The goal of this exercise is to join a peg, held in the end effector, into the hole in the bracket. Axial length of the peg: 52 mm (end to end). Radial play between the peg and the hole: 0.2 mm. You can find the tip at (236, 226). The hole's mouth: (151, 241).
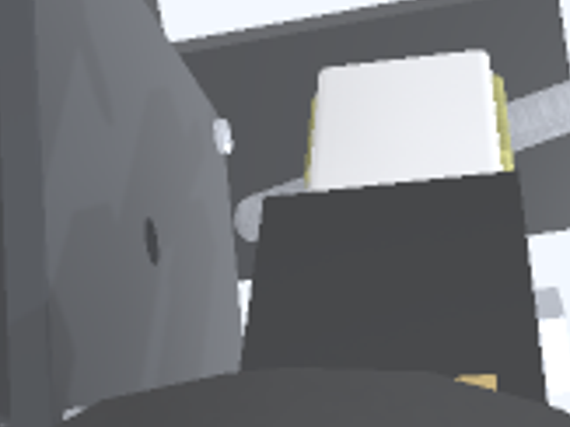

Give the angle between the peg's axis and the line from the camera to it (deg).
82°

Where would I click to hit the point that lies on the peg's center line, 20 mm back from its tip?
(370, 178)

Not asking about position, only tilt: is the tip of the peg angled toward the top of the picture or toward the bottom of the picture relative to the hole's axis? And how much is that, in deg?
Down, 10°

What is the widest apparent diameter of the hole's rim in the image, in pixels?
50 px

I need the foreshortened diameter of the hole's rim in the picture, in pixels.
12 px

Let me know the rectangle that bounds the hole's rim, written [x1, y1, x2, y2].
[144, 216, 158, 265]

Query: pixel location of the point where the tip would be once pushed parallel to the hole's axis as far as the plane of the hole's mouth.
(151, 240)

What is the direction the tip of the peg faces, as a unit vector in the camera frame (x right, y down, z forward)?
[-0.94, 0.34, 0.09]

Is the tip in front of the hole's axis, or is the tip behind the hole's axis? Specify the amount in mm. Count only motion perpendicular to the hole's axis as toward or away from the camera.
Behind, 0.1 mm
